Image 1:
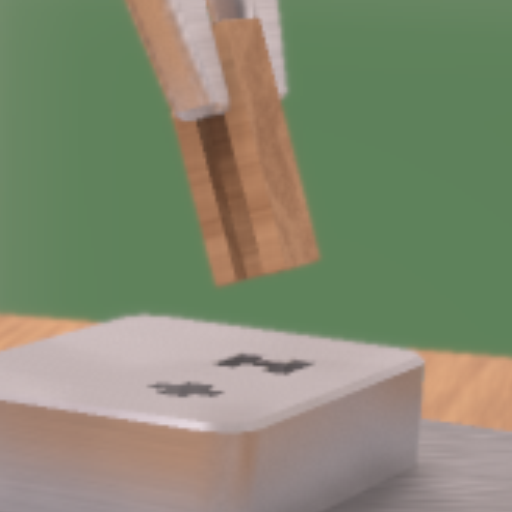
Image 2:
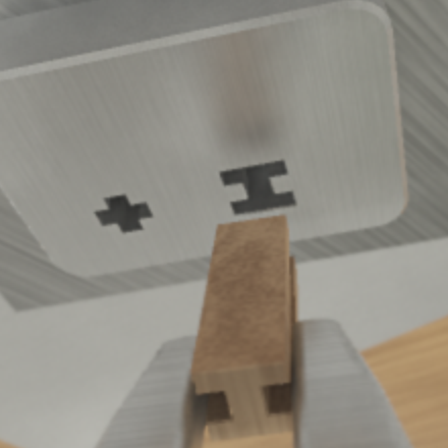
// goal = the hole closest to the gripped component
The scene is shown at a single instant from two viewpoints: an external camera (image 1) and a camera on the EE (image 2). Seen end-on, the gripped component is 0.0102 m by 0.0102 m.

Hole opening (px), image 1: [263, 363]
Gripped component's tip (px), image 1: [268, 273]
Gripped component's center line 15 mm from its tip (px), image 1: [239, 159]
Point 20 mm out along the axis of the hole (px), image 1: [272, 209]
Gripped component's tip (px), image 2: [258, 247]
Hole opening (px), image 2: [258, 189]
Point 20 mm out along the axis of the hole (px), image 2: [264, 291]
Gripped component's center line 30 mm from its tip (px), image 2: [247, 391]
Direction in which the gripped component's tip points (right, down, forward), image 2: [0.01, -0.45, 0.90]
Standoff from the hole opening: 1.18 cm
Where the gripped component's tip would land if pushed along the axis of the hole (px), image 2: [255, 191]
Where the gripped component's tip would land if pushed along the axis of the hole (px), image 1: [263, 364]
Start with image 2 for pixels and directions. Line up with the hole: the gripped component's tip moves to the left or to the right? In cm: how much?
Right, 0.06 cm
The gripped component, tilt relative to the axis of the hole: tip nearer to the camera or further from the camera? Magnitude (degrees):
Further, 19°
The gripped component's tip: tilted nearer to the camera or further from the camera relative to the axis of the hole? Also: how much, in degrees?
Further, 19°
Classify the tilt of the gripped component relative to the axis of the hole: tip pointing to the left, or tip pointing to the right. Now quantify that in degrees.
Right, 4°
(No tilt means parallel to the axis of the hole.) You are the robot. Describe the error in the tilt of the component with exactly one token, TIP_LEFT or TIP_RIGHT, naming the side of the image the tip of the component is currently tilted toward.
TIP_RIGHT
